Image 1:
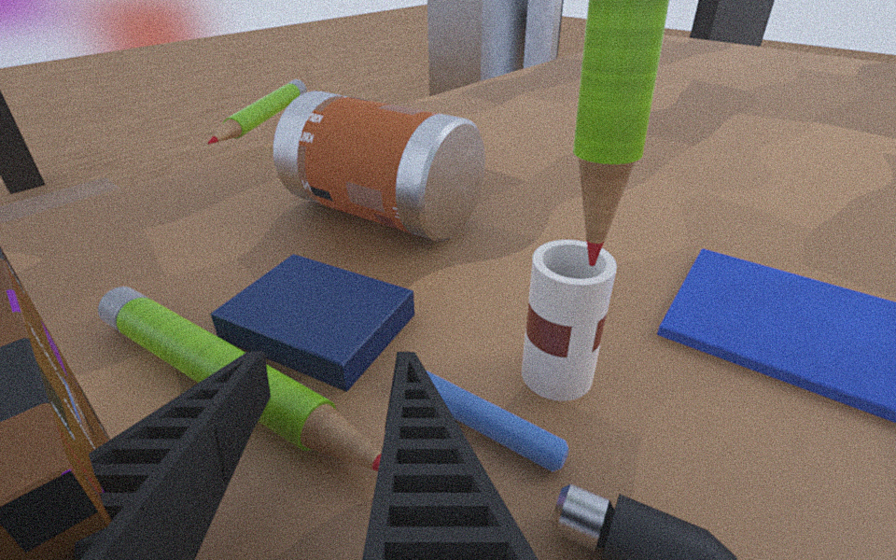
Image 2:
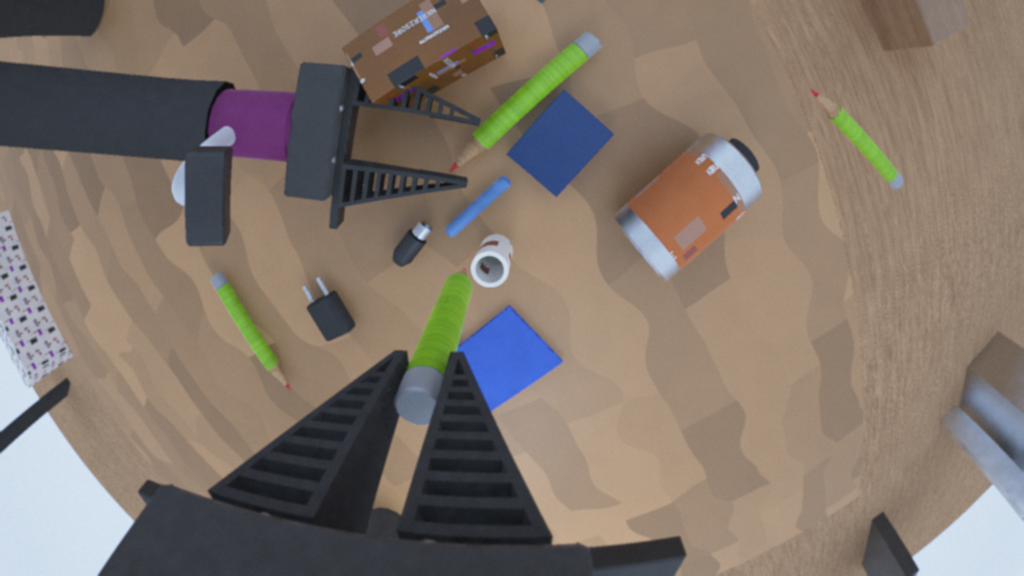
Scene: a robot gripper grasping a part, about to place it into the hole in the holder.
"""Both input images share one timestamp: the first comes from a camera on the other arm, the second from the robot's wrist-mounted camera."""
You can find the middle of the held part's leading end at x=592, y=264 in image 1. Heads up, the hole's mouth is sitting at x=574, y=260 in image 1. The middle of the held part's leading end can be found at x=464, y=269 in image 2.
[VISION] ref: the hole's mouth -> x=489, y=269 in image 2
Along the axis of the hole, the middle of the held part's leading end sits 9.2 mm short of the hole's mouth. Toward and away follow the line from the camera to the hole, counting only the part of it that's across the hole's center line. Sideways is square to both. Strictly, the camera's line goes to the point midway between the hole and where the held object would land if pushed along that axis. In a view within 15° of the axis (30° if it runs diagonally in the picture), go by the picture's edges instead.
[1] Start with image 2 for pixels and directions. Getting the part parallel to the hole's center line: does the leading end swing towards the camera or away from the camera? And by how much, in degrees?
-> 2° towards
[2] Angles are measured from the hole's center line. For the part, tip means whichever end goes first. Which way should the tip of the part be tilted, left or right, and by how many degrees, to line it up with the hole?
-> Right, 3 degrees
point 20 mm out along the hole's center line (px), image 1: x=582, y=204
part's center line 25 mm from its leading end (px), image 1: x=603, y=180
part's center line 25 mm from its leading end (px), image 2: x=459, y=282
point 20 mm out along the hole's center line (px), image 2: x=486, y=279
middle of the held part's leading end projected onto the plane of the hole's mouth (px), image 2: x=466, y=264
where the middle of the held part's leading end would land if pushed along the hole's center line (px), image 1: x=587, y=291
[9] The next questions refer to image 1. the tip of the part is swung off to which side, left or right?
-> right
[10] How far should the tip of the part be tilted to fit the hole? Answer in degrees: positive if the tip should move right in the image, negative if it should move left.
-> -2°
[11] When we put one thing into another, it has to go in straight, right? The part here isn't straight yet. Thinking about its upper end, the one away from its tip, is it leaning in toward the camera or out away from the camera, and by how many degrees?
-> Out away from the camera, 3 degrees.
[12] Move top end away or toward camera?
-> toward
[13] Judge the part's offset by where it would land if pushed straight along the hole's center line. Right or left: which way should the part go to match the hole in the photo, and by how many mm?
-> Left, 5.3 mm
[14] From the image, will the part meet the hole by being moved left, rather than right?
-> Yes
